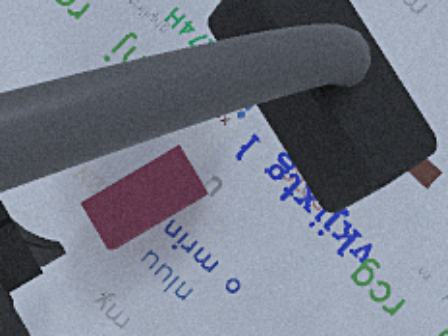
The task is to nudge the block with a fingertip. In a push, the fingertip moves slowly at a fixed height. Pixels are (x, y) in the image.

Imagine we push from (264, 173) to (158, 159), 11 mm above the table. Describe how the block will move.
It slides, and turns counterclockwise by about 20° (seen from above).
